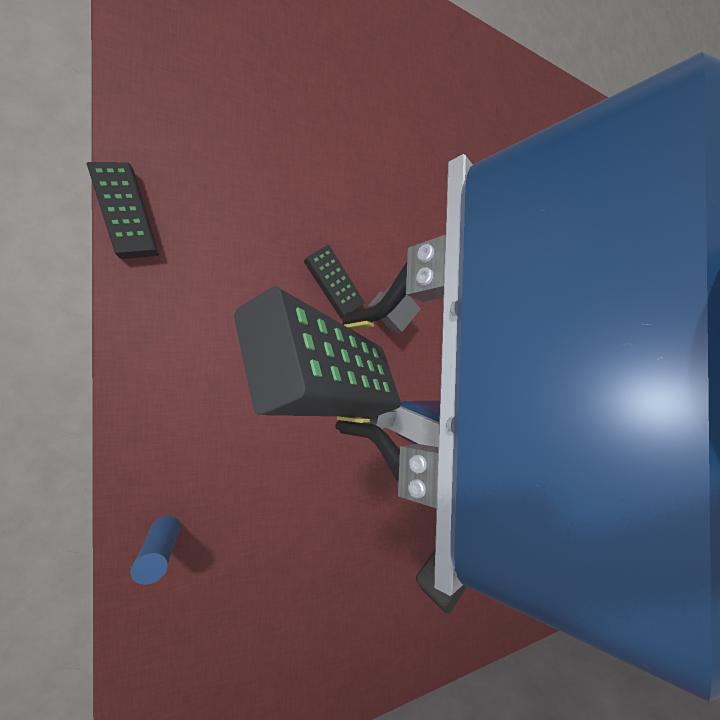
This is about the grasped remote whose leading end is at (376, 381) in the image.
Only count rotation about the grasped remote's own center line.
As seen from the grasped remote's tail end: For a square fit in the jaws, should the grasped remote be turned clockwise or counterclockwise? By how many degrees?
Clockwise, 23°
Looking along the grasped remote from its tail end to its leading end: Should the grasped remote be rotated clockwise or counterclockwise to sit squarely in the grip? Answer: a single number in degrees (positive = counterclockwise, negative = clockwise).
-23
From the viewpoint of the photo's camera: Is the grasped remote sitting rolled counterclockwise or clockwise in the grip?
Counterclockwise
